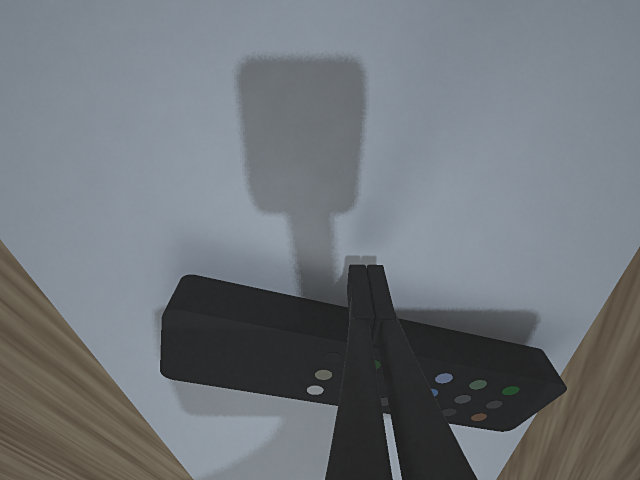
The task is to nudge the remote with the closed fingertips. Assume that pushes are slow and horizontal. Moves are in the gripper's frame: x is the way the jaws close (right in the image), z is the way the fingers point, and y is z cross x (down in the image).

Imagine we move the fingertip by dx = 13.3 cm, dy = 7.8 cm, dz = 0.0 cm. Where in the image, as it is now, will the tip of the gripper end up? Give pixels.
(621, 399)

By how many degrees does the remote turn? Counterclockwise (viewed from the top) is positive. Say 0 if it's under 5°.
0
